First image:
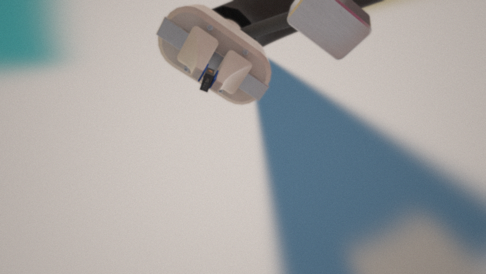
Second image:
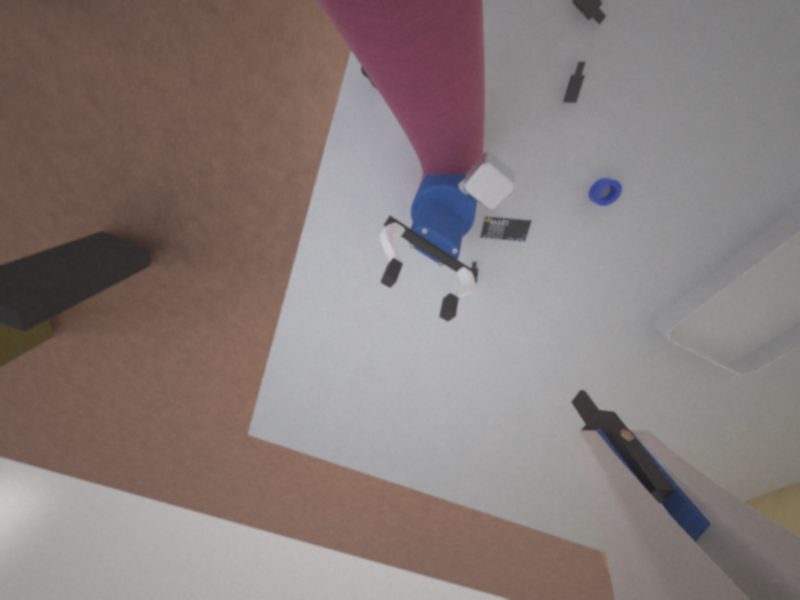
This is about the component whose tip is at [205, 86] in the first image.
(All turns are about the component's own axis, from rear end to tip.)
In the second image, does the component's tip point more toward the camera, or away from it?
Away

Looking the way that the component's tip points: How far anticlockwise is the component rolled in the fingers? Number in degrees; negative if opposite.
-11
